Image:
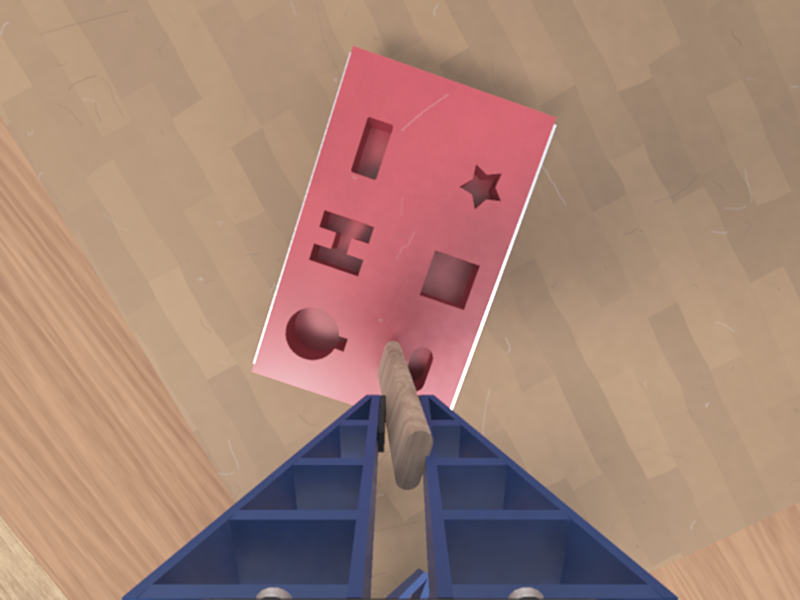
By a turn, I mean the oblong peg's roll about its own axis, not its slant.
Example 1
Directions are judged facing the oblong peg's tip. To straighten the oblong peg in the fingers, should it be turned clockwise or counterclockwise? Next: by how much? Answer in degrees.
Clockwise, 16.5°
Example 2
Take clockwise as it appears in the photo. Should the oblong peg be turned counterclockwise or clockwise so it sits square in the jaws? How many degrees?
Counterclockwise, 16.5°
